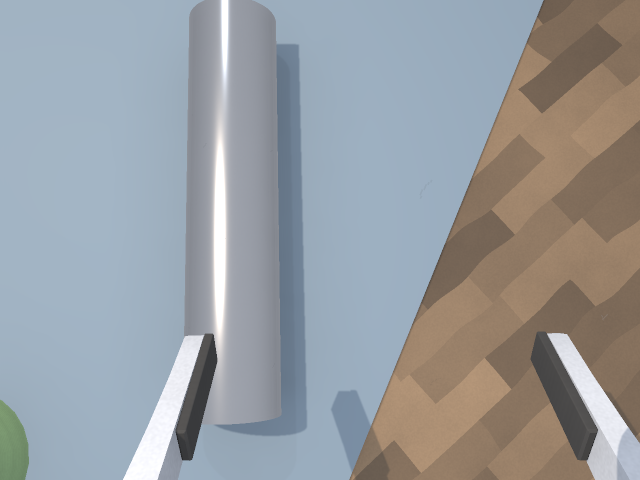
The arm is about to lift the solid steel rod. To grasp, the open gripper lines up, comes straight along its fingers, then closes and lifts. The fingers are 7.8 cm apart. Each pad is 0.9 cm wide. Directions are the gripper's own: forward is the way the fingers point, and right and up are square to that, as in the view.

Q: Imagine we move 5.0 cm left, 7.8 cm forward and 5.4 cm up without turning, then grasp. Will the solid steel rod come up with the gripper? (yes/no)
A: no

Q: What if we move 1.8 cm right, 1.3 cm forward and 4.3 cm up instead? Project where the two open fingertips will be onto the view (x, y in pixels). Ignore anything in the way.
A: [281, 164] and [628, 160]

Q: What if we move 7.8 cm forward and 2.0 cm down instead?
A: [258, 251] and [457, 249]

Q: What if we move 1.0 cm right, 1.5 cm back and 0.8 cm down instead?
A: [253, 415] and [594, 414]

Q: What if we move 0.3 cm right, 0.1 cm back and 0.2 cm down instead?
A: [228, 353] and [545, 351]
